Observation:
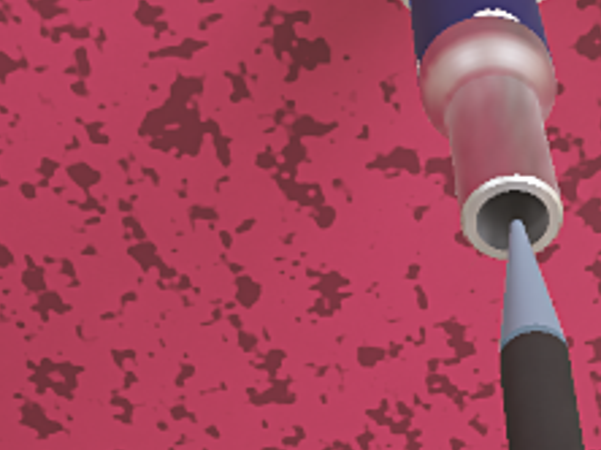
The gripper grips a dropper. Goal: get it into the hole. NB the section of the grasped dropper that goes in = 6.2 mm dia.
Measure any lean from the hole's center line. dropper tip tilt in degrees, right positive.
2
